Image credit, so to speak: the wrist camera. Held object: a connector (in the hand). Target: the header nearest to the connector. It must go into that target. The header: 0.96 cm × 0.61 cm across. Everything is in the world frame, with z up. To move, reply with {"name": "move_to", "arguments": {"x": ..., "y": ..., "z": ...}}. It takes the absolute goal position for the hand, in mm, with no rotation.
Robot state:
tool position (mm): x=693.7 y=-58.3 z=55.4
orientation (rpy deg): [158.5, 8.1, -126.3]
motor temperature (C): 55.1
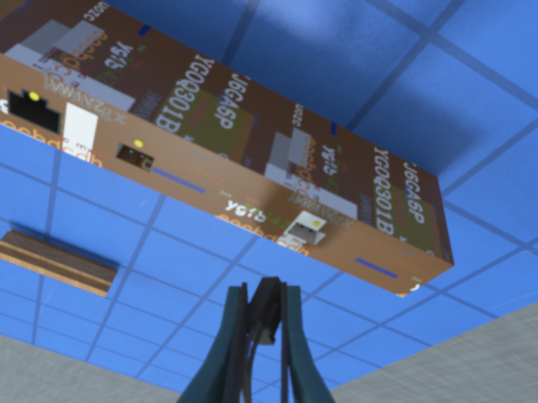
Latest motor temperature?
55.1 C

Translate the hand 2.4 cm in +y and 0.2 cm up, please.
{"name": "move_to", "arguments": {"x": 693.7, "y": -34.3, "z": 57.4}}

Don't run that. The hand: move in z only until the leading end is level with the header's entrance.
{"name": "move_to", "arguments": {"x": 693.7, "y": -58.3, "z": 43.4}}
